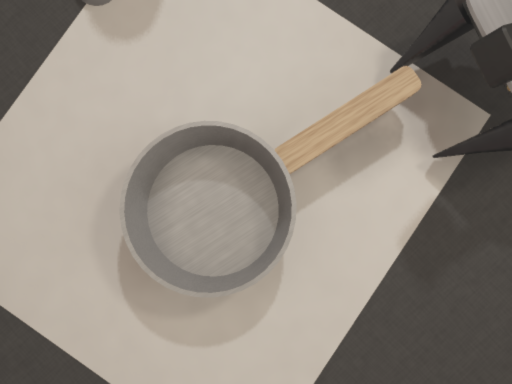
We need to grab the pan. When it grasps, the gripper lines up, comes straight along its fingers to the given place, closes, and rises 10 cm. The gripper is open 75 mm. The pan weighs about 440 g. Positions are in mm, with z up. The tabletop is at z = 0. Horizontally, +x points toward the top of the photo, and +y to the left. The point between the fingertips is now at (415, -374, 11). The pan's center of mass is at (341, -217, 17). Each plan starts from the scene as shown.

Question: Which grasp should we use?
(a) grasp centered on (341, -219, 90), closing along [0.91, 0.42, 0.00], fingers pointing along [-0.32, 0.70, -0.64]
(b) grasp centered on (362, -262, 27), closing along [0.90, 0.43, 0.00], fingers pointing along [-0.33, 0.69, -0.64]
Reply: (b)
